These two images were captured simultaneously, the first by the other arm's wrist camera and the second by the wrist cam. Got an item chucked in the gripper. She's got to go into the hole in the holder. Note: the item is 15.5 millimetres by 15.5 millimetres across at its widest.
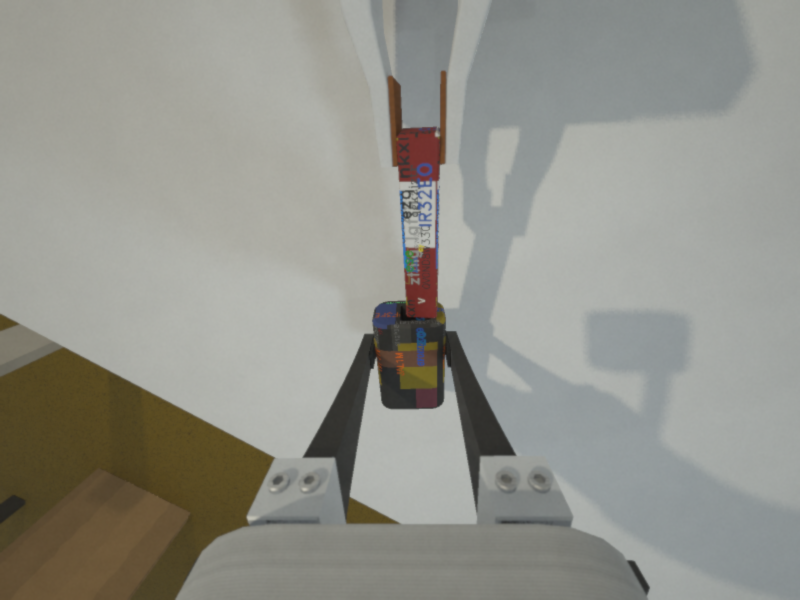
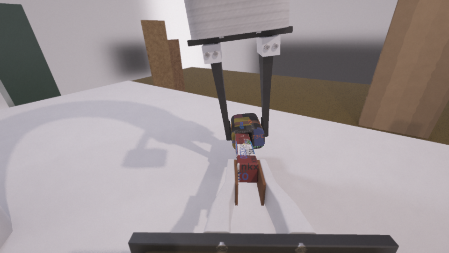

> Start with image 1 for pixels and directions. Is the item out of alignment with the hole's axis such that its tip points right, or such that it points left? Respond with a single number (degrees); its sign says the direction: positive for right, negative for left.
0
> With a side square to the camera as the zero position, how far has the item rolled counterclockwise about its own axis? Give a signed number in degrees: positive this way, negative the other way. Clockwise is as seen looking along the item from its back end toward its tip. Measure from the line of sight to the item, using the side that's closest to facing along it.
-5
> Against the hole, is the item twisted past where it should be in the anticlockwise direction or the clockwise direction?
clockwise
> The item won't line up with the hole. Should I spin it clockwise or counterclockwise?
Spin it 6° counterclockwise.
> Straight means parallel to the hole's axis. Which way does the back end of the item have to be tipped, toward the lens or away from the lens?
Away from the lens
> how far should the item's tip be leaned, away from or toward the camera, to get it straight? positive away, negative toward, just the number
-8°
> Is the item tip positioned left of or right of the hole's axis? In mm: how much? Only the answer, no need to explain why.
4.0 mm right
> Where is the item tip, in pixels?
(422, 309)
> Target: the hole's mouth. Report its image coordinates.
(415, 312)
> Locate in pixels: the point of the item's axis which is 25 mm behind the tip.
(421, 268)
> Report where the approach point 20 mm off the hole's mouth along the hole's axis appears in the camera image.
(413, 278)
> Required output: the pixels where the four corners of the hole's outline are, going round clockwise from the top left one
(400, 305), (429, 304), (431, 320), (399, 321)
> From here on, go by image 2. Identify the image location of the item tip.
(241, 139)
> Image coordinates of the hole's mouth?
(245, 139)
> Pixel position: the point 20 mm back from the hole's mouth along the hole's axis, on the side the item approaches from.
(246, 146)
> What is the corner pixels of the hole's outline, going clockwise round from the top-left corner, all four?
(237, 133), (251, 132), (252, 144), (239, 145)
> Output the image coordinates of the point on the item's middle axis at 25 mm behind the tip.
(243, 146)
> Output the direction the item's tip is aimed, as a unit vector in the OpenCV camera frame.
[0.04, -0.21, 0.98]
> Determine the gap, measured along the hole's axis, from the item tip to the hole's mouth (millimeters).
2.3
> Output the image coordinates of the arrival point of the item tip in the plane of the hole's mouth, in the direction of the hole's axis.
(241, 138)
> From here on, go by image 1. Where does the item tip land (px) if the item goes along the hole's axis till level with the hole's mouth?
(422, 312)
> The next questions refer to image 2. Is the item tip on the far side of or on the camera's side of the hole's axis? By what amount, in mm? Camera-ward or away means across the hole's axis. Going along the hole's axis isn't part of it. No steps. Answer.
0.9 mm to the camera's side
